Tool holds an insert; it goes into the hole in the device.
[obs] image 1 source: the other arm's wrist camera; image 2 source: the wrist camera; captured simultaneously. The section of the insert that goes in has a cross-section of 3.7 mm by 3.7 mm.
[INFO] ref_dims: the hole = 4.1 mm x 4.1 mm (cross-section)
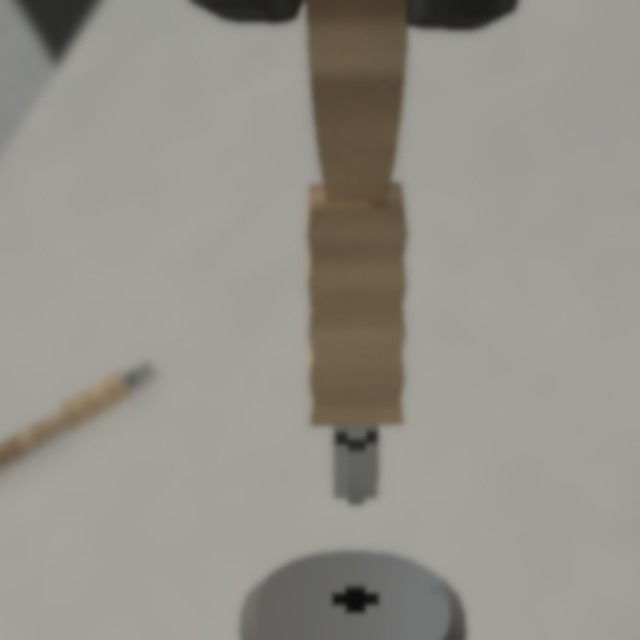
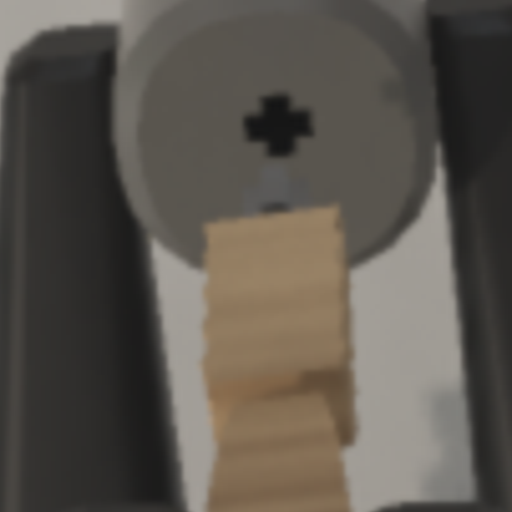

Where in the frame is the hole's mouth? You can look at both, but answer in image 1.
x=355, y=599
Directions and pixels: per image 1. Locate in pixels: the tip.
x=355, y=494
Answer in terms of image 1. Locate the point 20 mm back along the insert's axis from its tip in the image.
x=356, y=272
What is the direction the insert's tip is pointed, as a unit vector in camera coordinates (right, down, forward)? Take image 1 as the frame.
[0.00, 0.78, 0.62]
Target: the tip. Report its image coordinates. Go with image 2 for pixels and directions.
x=277, y=192
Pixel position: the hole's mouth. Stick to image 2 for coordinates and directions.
x=278, y=125
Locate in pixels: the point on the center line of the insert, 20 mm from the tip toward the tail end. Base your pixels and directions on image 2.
x=279, y=358
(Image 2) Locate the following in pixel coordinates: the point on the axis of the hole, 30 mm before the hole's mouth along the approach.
x=280, y=364
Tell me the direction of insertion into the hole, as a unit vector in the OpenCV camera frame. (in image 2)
[0.00, -0.52, 0.85]
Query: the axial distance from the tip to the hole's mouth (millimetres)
10.4
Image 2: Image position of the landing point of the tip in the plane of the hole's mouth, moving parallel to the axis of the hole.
x=277, y=117
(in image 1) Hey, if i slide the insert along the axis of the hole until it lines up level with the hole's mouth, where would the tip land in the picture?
x=355, y=595
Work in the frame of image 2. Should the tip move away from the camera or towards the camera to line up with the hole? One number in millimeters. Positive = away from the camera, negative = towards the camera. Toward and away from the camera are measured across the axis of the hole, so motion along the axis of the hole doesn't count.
+0.5
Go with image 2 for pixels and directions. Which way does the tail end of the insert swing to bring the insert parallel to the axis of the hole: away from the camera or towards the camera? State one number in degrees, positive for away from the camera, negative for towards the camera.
0
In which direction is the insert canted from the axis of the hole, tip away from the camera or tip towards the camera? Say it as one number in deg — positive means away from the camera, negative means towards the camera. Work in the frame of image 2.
0
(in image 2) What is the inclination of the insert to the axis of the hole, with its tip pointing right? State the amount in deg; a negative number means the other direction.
0
